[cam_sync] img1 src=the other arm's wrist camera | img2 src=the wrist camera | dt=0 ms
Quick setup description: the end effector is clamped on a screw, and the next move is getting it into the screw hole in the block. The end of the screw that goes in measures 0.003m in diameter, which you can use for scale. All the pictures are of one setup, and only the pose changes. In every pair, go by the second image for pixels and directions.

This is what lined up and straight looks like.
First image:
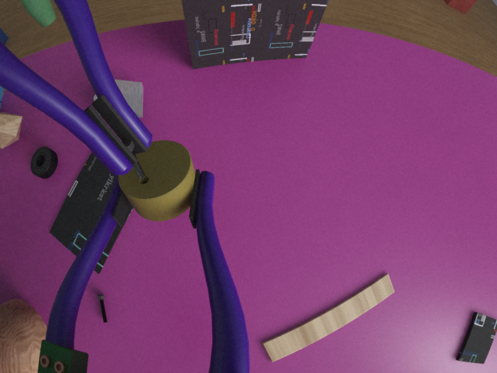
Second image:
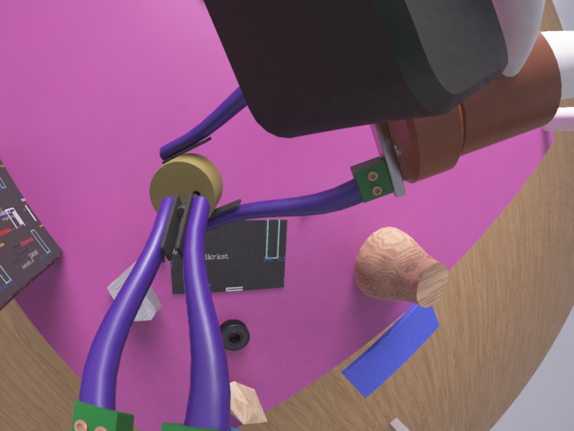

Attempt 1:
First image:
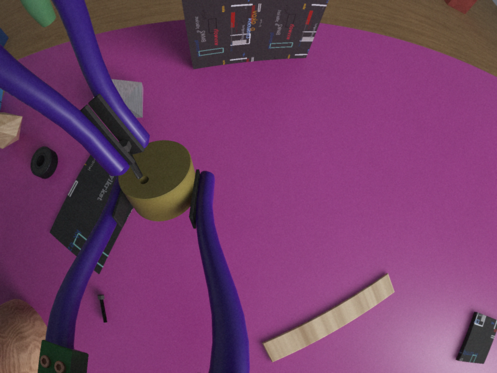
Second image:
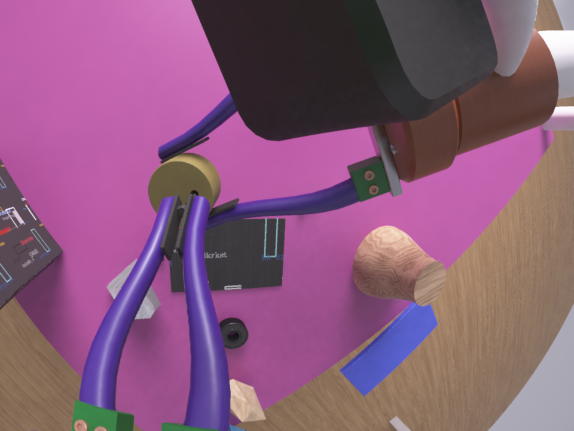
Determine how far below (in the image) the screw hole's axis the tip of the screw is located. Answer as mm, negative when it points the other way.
-0.1
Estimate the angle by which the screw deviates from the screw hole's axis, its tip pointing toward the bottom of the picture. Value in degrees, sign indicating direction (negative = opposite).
0
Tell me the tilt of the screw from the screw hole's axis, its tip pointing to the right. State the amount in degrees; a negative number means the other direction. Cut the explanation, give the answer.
-1
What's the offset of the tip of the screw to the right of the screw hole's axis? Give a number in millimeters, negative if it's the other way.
1.2
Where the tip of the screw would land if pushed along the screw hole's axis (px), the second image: [196, 194]
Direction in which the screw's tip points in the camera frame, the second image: [-0.03, -0.39, 0.92]

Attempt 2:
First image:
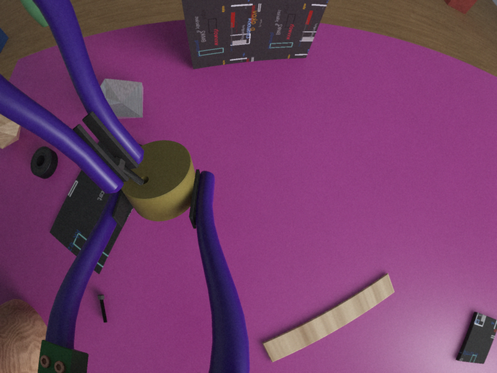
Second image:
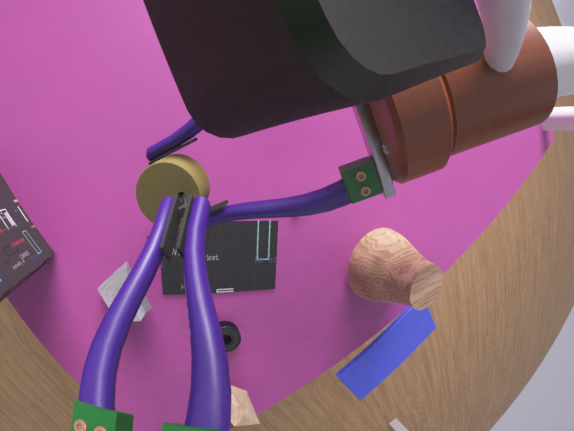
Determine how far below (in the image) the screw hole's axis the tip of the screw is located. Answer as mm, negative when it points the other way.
0.2
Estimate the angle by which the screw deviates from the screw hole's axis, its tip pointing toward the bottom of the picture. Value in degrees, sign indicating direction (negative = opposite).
-1
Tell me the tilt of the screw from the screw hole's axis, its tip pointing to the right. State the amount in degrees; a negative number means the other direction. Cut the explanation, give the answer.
-17
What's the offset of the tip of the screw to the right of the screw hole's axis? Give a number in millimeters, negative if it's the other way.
1.8
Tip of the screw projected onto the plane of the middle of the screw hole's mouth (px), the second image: [185, 196]
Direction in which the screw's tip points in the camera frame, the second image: [-0.30, -0.39, 0.87]

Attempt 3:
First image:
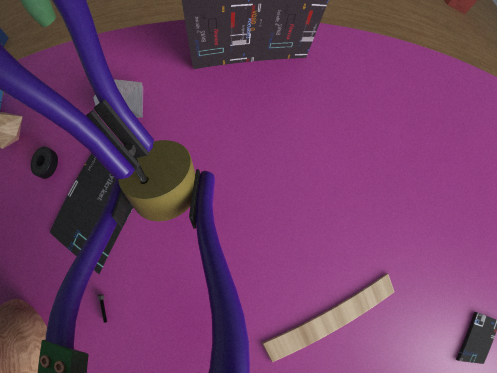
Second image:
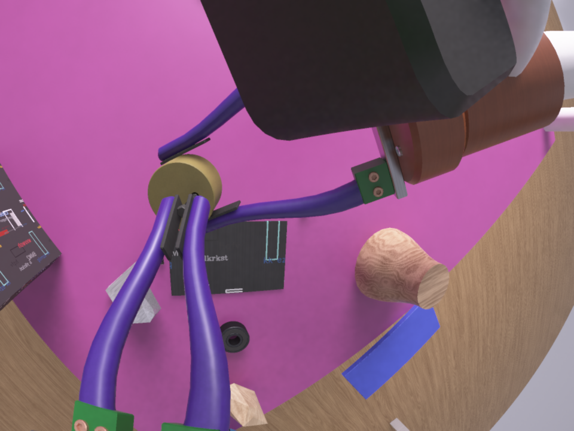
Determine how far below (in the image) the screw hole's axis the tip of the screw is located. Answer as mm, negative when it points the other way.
0.0
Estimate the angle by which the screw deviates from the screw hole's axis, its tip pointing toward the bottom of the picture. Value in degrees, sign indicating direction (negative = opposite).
0
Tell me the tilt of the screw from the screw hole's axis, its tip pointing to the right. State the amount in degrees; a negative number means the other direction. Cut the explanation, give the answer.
0
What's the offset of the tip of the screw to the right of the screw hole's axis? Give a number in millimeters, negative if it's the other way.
0.1
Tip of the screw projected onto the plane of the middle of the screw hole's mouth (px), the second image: [195, 196]
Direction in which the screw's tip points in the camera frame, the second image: [-0.01, -0.39, 0.92]
